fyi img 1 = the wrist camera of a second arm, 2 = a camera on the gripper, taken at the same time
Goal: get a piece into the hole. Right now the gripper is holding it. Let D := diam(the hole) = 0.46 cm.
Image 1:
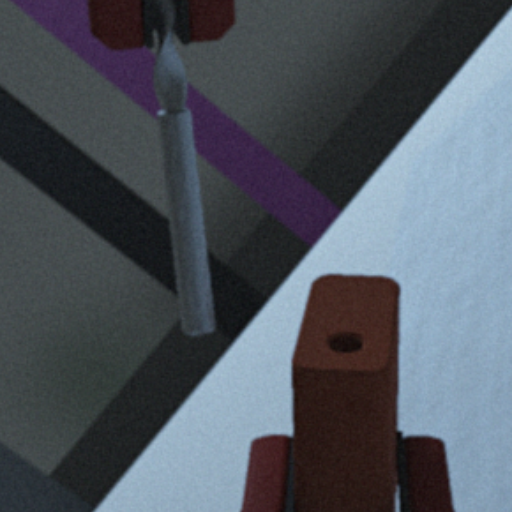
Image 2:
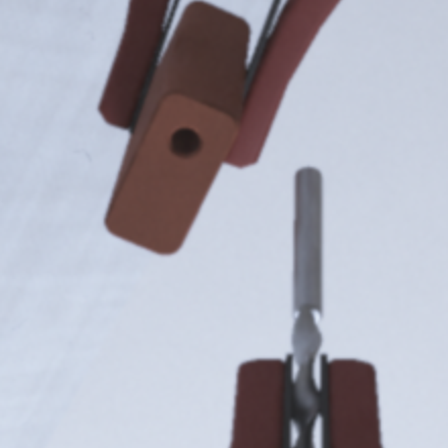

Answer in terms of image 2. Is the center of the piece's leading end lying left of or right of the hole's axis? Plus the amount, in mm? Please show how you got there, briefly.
Leading end at [308, 175], hole at [185, 141]
Gap along the axis ≈ 3.2 mm
Pushed straight in, it lands at [308, 166]
Its miss has a component of 125.0 px right
Scale that way ≈ 6.4 px/mm
Offset = 125.0 / 6.4 = 19.5 mm
=> 19.5 mm right
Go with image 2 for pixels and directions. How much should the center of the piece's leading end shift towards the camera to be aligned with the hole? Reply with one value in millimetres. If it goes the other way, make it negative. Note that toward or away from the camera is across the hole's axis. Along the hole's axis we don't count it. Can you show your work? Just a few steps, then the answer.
Image 2: leading end at [308, 175], hole at [185, 141]
Image 1: leading end at [199, 331], hole at [346, 342]
Let g be the gap along the axis, d the offset away from image 2's camera, and s the offset to the right in image 2
s ≈ 19.5 mm
In image 2 it looks 1.2 mm out along the axis: 0.41 g + 0.91 d - 0.1 s = 1.2
In image 1 it looks 1.5 mm out along the axis: 0.86 g + 0.5 d - 0.12 s = 1.5
Solving: g = 3.3 mm, d = 2.0 mm
=> 2.0
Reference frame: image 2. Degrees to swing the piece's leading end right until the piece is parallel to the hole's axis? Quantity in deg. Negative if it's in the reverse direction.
1
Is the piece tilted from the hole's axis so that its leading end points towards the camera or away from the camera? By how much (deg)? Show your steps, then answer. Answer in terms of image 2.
If it were straight, the piece would be seen about 25° from end-on
It's seen about 41° from end-on
Its back end leans 41 - 25 = 16° away from the camera, so its leading end points towards the camera
=> 16° towards
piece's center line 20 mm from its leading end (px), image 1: [181, 182]
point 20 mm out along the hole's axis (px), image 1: [345, 207]
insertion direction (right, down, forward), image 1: [0.00, 0.91, 0.41]
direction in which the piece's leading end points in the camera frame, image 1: [0.09, 0.98, 0.16]
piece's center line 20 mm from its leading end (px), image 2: [307, 267]
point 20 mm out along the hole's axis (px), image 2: [173, 198]
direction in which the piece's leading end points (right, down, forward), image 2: [0.01, -0.60, 0.80]
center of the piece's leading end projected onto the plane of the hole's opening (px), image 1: [200, 352]
